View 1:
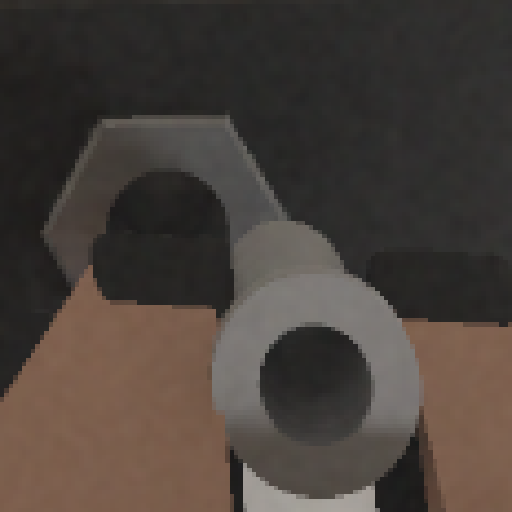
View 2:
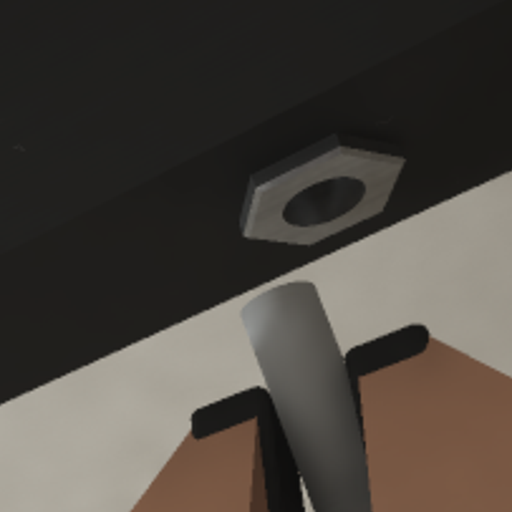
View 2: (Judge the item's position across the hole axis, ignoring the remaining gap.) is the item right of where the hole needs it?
no
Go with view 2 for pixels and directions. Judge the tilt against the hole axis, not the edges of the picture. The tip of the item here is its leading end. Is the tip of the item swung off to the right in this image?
No.
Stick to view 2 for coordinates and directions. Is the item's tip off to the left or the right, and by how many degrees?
The left, 3°
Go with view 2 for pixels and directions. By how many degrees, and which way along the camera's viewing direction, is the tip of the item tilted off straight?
4° toward the camera
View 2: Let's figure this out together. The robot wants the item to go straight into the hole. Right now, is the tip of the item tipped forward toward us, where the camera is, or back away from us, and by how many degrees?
Forward toward us, 4 degrees.
